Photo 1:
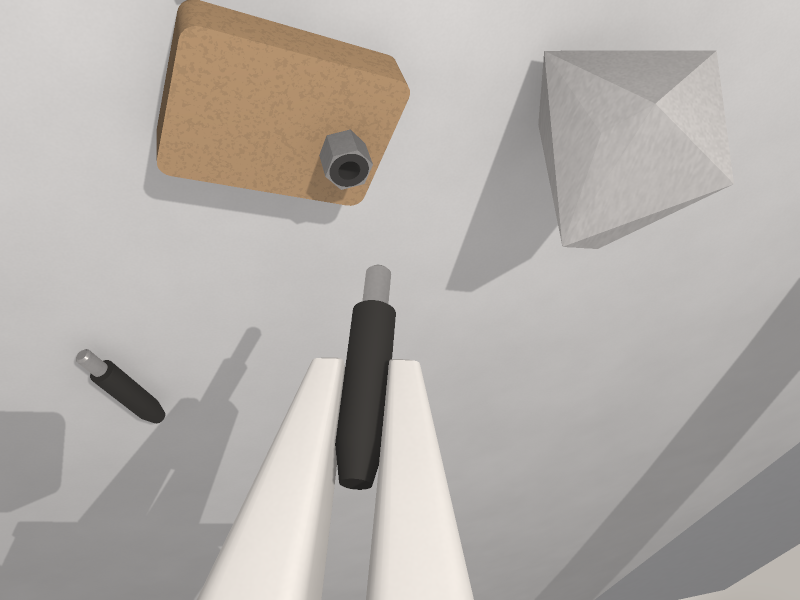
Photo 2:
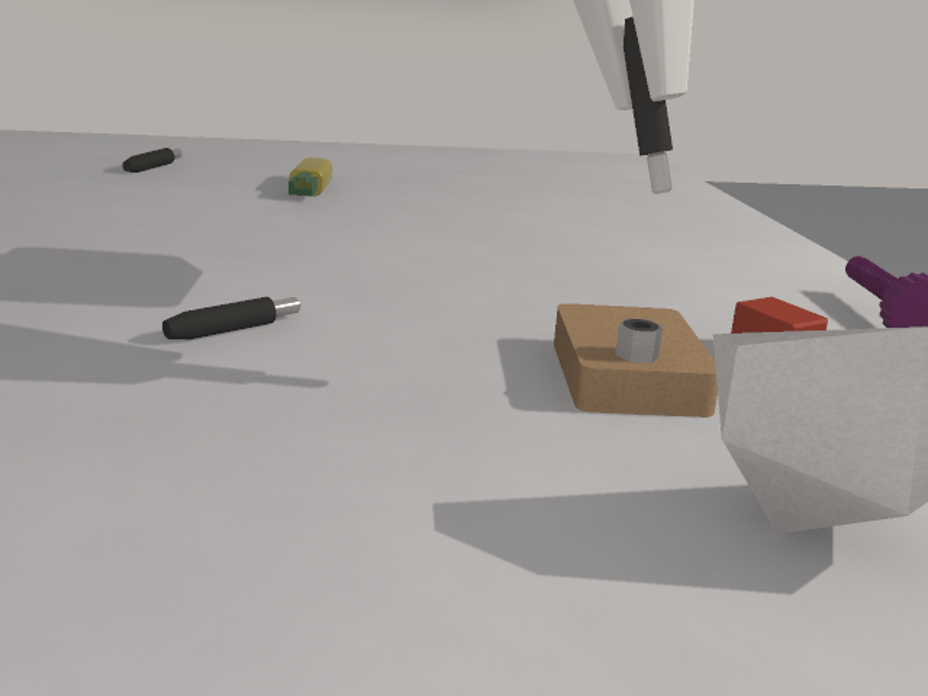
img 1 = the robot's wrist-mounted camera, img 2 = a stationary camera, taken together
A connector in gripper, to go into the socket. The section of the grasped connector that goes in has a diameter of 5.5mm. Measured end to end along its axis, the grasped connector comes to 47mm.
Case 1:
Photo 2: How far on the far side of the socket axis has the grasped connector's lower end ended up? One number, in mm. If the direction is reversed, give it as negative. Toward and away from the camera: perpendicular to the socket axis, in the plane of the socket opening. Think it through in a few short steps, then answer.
Photo 2: tip at (662, 193), socket at (641, 325)
Photo 1: tip at (378, 270), socket at (349, 170)
Let g be the gap along the axis, d the offset away from photo 2's camera, and s the offset to the right in photo 2
s ≈ 0.9 mm
In photo 2 it looks 36.6 mm out along the axis: 0.95 g + 0.32 d = 36.6
In photo 1 it looks 22.0 mm out along the axis: 0.62 g - 0.59 d - 0.52 s = 22.0
Solving: g = 37.9 mm, d = 1.8 mm
=> 1.8
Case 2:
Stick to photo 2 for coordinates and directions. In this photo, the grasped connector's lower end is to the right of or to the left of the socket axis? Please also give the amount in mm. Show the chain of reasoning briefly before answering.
Tip at (662, 193), socket at (641, 325)
Gap along the axis ≈ 38.0 mm
Pushed straight in, it lands at (644, 323)
Its miss has a component of 3.1 px right
Scale that way ≈ 3.54 px/mm
Offset = 3.1 / 3.54 = 0.9 mm
=> right, 0.9 mm
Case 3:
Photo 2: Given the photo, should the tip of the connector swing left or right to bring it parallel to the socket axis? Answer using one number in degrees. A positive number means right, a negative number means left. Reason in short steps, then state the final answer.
Tip at (662, 193)
30 mm back along its center line: (645, 82)
If it were straight, that would be at (678, 80)
The difference has a component of 32.1 px left
At about 3.8 px/mm, that's 32.1 / 3.8 = 8.4 mm
Its back end leans asin(8.4 / 30) = 16° that way, so its tip points right
=> -16
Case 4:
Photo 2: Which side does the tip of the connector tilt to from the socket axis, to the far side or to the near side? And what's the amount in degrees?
near side, 10 degrees
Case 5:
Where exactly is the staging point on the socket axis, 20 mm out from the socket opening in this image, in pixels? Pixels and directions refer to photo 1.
(365, 221)
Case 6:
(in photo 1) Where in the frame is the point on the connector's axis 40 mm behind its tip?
(359, 445)
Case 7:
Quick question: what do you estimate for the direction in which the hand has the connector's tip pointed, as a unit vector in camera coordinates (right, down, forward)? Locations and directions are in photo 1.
[0.07, -0.82, 0.56]
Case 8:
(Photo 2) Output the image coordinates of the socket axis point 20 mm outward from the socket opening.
(650, 257)
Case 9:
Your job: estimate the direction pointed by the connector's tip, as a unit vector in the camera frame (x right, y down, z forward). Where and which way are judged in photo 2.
[0.18, 0.98, 0.13]
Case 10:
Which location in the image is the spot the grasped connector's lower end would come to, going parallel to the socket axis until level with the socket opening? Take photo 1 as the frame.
(345, 165)
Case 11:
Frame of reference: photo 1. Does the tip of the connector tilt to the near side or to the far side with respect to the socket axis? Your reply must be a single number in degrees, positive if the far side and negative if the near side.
-3
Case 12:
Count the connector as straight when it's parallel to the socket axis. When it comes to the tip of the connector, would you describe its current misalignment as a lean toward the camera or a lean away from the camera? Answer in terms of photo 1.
Toward
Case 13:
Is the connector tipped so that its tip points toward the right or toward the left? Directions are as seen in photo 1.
Its tip points toward the right.
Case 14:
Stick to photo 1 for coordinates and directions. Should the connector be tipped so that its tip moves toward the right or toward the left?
Its tip should move toward the left.
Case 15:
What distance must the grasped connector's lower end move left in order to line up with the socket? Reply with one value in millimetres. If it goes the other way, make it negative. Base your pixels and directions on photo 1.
-0.6
